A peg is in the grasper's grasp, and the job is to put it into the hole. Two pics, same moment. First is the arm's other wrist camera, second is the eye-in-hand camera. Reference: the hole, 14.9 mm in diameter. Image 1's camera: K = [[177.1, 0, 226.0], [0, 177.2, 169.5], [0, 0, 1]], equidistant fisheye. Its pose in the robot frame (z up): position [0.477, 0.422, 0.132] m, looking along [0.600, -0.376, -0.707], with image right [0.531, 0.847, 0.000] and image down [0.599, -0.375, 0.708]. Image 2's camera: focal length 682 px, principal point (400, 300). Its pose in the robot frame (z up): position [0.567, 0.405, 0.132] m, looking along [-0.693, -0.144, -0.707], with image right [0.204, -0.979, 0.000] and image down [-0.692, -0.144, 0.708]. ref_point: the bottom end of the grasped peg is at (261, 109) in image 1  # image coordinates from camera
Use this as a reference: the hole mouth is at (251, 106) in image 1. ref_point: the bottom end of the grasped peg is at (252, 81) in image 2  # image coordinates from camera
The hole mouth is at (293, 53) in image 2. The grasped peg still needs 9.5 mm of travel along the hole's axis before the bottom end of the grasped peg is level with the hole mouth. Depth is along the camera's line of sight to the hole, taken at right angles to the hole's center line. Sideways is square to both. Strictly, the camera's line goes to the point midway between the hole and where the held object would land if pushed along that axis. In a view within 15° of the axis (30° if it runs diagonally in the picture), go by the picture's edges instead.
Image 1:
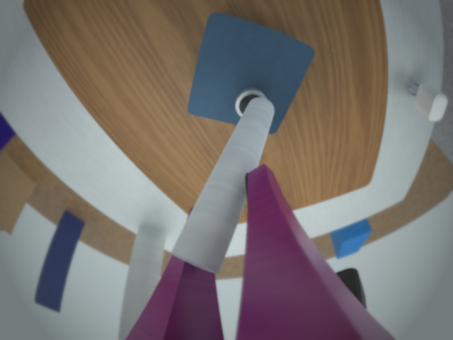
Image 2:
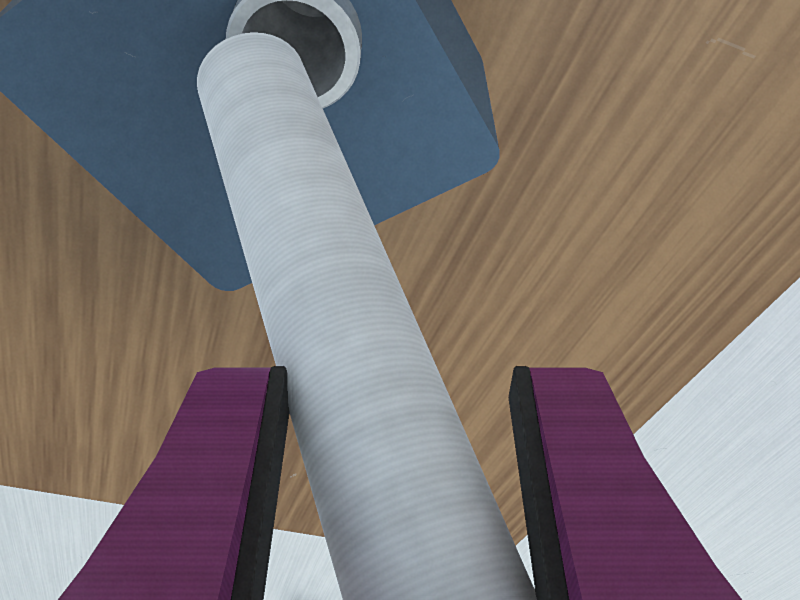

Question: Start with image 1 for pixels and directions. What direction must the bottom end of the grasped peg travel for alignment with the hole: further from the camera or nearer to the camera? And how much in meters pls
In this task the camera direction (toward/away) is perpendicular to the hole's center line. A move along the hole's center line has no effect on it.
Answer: further, 0.0011 m
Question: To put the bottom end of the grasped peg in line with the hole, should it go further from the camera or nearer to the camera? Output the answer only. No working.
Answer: further
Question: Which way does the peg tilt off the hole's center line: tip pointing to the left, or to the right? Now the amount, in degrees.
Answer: right, 22°
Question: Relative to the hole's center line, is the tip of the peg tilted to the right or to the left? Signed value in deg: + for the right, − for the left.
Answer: 22
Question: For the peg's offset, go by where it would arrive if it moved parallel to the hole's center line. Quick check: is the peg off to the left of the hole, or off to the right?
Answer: It's off to the right.
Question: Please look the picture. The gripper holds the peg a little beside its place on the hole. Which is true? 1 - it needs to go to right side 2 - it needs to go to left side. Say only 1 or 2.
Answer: 2
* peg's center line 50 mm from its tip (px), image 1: (228, 186)
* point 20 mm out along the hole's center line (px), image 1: (256, 123)
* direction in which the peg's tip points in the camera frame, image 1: [0.35, -0.74, 0.57]
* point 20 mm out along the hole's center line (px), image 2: (275, 127)
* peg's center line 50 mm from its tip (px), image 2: (368, 402)
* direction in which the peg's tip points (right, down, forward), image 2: [-0.33, -0.77, 0.55]
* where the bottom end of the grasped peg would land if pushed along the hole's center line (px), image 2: (262, 49)
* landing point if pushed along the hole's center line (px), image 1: (258, 102)
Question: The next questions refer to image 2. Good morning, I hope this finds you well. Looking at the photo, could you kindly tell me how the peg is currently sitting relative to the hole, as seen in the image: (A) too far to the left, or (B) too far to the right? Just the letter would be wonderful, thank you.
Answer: A
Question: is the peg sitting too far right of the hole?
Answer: no
